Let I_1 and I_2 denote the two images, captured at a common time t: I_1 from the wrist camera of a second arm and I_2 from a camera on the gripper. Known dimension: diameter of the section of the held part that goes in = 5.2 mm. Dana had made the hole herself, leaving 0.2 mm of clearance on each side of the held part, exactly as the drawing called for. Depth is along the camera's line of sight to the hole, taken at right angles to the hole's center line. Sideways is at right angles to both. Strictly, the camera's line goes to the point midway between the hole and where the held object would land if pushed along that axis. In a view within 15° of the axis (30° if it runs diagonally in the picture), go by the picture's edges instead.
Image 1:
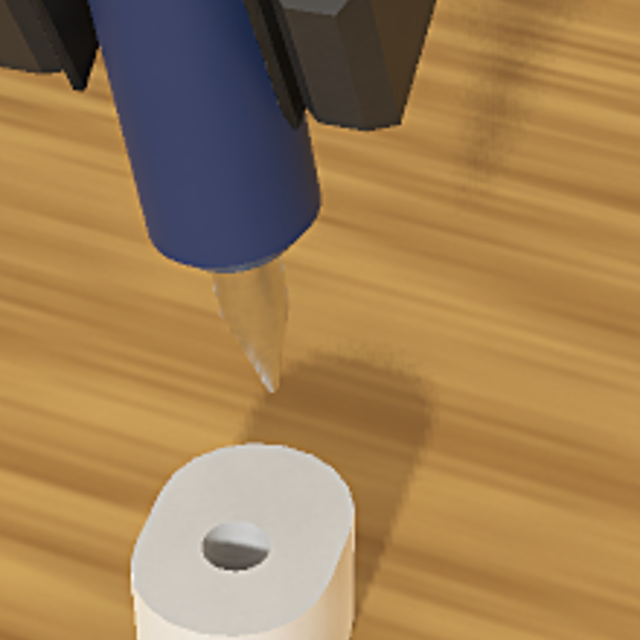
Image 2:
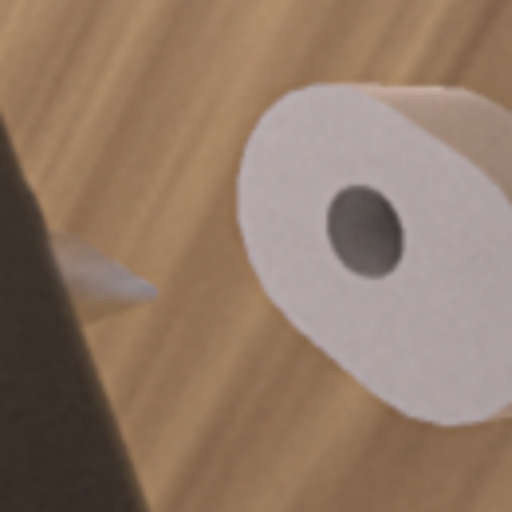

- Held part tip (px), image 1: (273,388)
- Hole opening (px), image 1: (236,546)
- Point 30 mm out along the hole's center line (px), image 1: (221,242)
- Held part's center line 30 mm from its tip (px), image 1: (193,29)
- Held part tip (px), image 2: (153,293)
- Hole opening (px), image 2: (364,231)
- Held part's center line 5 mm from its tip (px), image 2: (96,285)
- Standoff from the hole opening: 17.4 mm
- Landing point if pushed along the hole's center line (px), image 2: (343,279)
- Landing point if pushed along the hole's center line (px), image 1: (278,555)

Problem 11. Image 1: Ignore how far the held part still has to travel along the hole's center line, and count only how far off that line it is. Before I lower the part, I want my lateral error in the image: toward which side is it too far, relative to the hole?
The right.

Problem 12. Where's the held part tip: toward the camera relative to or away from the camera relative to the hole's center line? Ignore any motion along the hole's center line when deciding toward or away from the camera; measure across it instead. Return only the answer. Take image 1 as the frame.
Toward

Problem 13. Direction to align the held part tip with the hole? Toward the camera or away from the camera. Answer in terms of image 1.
Away

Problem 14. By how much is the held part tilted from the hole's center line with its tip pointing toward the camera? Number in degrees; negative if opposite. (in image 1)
+2

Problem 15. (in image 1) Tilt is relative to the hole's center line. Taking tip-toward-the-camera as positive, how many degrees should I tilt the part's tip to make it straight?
-2 degrees

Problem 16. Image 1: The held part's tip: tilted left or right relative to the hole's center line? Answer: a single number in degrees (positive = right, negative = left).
+9

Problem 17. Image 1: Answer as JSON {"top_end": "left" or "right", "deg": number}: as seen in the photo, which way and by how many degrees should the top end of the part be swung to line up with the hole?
{"top_end": "right", "deg": 9}
